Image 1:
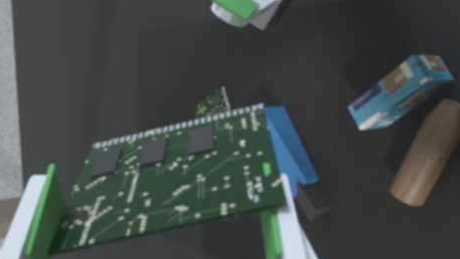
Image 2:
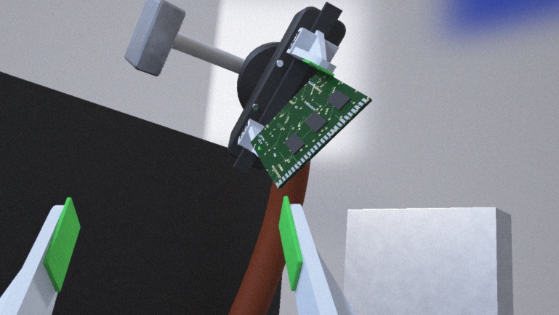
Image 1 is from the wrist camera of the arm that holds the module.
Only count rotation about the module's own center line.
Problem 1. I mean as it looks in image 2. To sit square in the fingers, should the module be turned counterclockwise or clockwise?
Counterclockwise
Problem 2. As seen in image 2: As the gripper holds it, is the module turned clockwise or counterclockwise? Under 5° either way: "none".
Clockwise
